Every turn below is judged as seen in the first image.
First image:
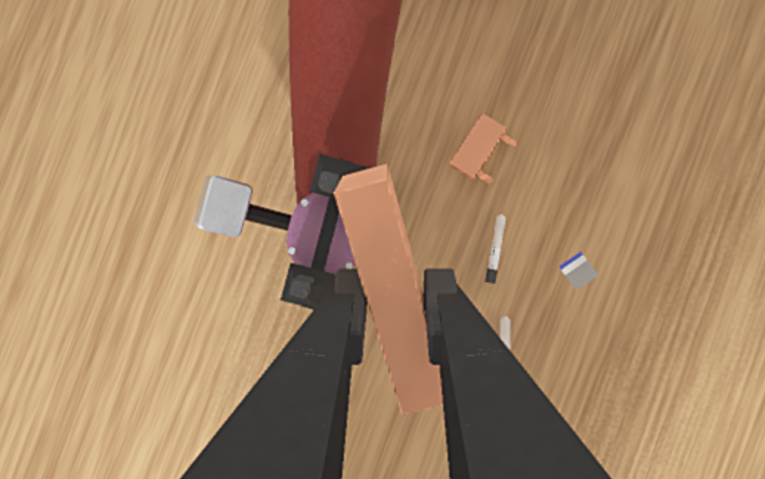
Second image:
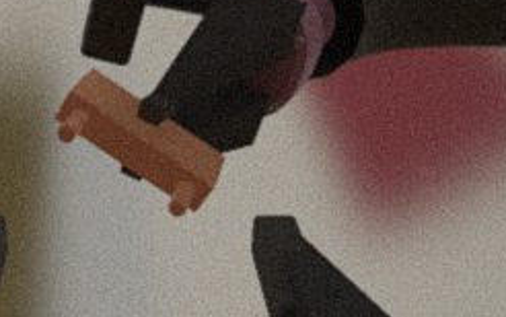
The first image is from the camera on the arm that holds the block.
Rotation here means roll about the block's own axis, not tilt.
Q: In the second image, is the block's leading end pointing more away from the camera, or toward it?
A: toward

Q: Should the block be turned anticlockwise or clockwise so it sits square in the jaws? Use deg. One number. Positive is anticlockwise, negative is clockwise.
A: -15.3
